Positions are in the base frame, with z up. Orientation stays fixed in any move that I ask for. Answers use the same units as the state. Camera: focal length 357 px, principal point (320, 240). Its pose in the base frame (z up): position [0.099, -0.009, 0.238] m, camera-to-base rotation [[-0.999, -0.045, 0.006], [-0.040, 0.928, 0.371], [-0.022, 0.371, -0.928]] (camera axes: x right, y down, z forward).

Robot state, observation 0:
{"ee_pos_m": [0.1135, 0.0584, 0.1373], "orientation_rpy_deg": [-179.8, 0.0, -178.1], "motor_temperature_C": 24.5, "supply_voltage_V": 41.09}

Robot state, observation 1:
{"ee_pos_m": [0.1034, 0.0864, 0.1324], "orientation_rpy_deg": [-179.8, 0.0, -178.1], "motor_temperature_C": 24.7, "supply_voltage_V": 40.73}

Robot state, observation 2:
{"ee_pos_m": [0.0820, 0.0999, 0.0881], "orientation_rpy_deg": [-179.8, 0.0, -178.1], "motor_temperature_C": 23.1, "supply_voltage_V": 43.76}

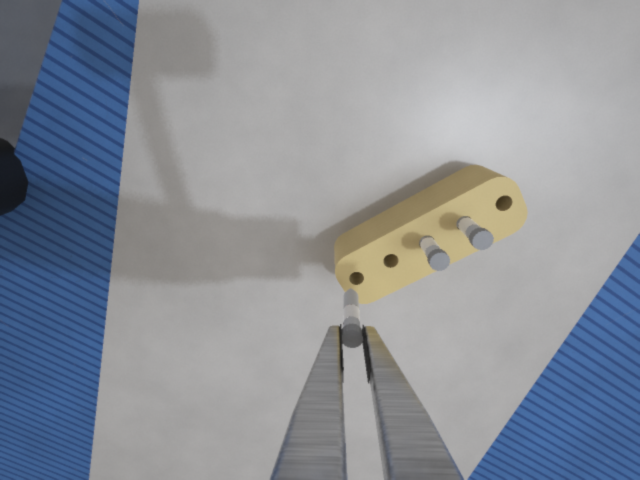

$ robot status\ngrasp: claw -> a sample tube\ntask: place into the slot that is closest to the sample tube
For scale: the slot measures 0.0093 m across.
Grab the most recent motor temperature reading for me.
23.1 C
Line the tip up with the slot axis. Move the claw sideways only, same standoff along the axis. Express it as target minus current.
[-0.0038, -0.0040, 0.0000]
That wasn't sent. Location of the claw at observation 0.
[0.1135, 0.0584, 0.1373]
